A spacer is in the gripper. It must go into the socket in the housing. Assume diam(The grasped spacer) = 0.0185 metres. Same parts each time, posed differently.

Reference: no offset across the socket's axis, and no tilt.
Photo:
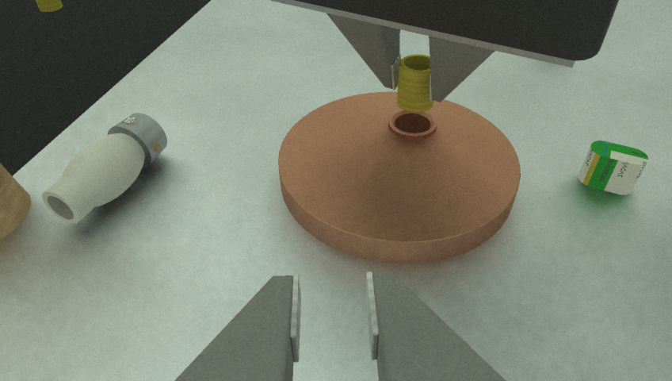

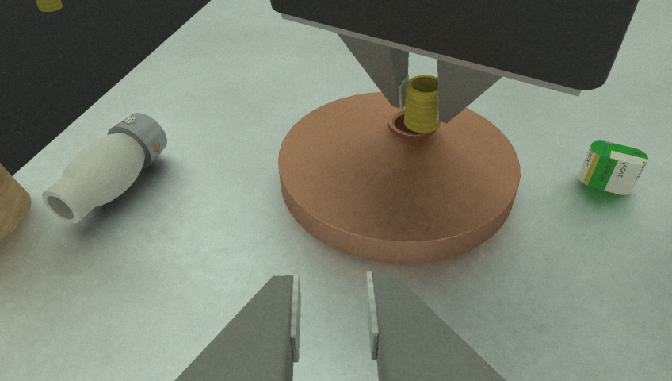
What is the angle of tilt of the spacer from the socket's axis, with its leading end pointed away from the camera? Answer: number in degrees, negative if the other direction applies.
1
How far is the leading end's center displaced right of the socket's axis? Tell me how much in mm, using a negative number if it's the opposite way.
5

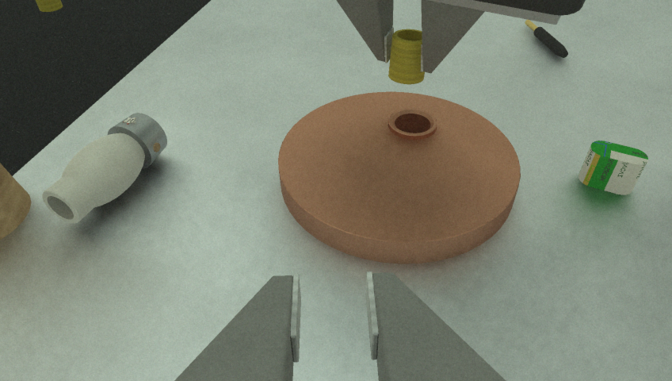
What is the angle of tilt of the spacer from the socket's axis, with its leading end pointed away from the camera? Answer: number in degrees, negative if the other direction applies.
-5
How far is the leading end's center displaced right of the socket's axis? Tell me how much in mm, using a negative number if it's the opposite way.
-6

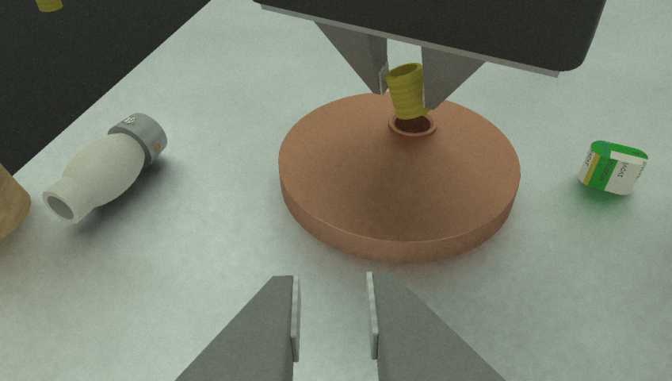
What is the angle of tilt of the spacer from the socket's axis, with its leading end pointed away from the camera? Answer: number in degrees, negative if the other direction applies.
-8

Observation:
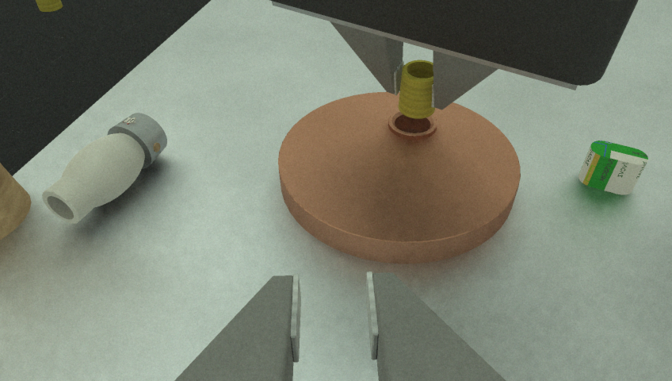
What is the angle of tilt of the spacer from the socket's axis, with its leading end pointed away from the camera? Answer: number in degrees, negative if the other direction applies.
4
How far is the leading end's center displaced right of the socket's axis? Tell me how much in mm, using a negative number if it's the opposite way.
1

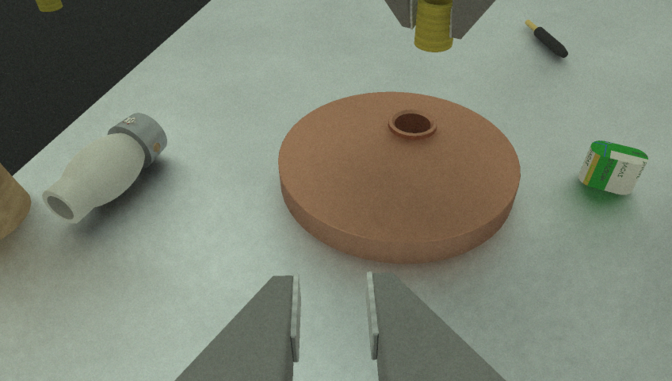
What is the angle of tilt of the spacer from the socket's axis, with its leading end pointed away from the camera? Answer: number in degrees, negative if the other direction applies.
1
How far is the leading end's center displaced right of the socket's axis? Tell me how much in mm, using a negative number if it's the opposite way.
6
